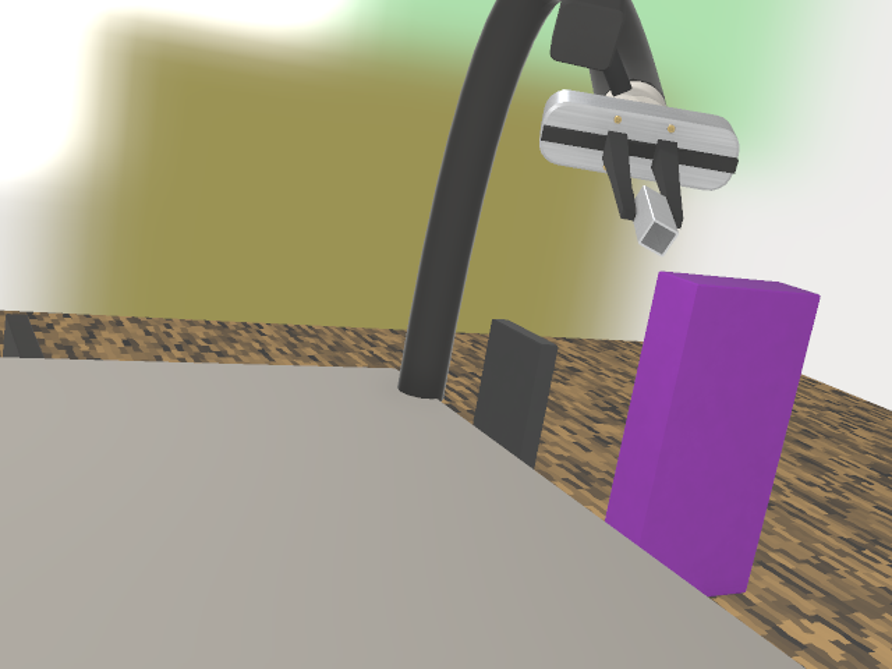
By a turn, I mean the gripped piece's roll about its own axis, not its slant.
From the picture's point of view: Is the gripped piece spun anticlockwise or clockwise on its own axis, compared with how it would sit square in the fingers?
clockwise
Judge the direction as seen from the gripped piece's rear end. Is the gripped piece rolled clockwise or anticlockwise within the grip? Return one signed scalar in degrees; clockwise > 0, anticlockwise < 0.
-19.9
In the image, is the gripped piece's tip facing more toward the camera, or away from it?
toward
